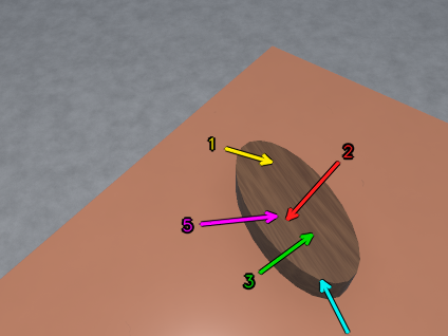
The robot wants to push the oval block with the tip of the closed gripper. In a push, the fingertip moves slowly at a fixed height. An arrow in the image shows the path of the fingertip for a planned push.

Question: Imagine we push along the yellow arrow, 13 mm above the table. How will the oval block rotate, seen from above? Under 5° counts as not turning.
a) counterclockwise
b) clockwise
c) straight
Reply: b
